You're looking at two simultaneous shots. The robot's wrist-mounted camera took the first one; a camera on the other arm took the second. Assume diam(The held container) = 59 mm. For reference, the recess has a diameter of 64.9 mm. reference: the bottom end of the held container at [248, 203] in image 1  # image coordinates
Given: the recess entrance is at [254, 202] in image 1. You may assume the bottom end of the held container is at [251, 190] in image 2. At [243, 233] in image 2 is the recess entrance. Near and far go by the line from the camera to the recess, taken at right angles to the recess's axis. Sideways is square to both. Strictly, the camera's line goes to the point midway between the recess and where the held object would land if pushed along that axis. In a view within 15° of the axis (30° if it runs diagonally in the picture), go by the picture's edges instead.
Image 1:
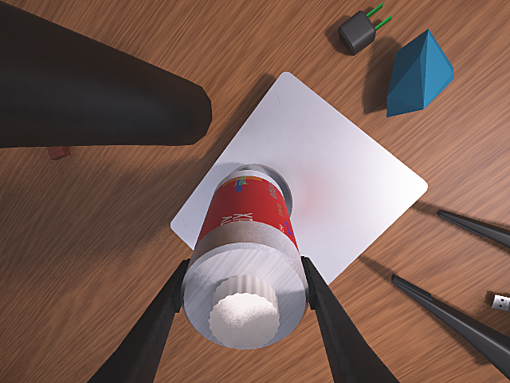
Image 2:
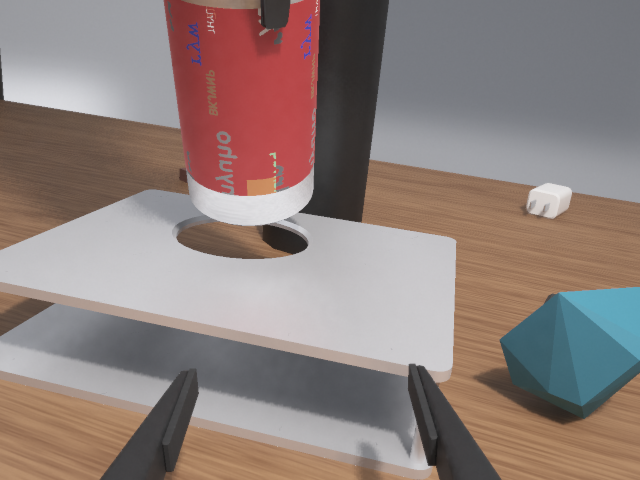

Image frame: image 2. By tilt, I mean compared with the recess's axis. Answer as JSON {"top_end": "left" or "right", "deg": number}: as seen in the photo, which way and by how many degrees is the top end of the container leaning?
{"top_end": "left", "deg": 5}

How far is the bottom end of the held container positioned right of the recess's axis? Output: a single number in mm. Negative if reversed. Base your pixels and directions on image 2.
+3

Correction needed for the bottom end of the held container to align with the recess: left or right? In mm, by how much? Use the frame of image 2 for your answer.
left, 3 mm

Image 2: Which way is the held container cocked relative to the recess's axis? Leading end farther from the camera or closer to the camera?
farther

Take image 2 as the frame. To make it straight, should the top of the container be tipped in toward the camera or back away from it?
It should be tipped 21 degrees back away from the camera.
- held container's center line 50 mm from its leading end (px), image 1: [247, 232]
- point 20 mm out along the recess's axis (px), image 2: [246, 194]
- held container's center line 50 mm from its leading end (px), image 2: [247, 94]
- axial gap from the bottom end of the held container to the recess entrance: 22 mm
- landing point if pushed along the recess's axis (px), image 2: [249, 234]
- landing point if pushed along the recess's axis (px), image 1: [256, 199]

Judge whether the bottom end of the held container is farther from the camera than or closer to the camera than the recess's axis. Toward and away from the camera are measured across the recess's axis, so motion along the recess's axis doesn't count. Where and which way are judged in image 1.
closer

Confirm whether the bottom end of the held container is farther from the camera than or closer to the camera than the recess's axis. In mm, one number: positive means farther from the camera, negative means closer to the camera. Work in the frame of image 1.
-3
